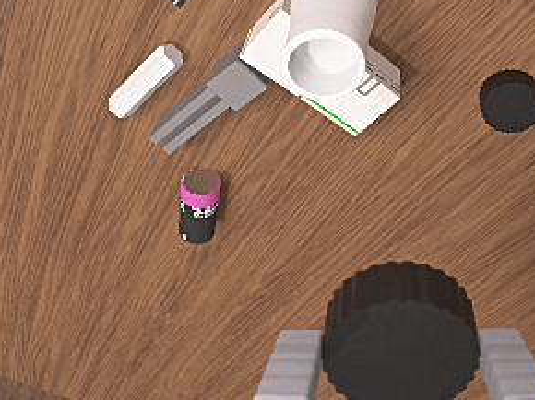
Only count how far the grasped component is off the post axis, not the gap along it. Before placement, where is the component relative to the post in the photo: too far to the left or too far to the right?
It's too far to the right.
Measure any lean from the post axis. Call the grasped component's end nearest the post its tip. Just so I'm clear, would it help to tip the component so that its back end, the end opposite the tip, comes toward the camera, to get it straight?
No
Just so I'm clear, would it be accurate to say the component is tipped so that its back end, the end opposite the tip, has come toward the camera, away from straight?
Yes
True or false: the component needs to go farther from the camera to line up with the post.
False
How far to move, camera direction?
11.1 mm toward the camera.
